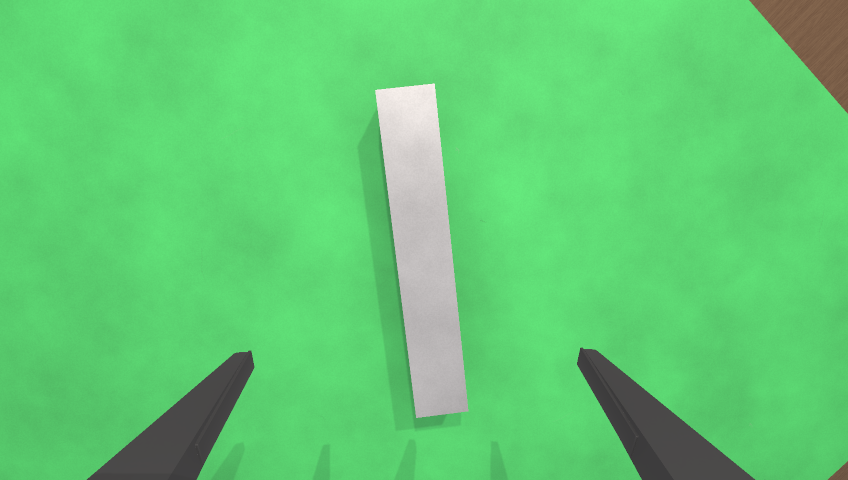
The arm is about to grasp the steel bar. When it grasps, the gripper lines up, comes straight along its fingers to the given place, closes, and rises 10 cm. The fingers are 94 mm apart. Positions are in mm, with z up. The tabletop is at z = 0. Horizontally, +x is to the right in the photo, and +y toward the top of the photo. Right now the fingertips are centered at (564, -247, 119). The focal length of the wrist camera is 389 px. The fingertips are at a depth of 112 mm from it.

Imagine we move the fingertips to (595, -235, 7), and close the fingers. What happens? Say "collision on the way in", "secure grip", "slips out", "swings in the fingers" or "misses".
secure grip

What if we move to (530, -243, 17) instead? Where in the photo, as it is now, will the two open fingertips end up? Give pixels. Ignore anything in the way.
(262, 269) and (437, 269)

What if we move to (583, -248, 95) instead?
(334, 329) and (600, 328)

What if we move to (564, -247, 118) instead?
(254, 357) and (577, 354)

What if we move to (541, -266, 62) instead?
(253, 343) and (469, 341)

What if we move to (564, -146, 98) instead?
(259, 9) and (567, 17)

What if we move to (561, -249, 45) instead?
(307, 294) and (505, 293)

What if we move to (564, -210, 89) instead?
(280, 220) and (548, 221)
